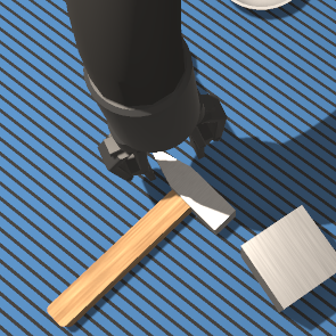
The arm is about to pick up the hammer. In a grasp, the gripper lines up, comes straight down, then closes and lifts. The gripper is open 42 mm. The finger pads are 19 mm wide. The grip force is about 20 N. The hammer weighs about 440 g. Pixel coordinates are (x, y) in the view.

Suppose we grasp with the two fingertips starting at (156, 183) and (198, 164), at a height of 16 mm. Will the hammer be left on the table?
No.
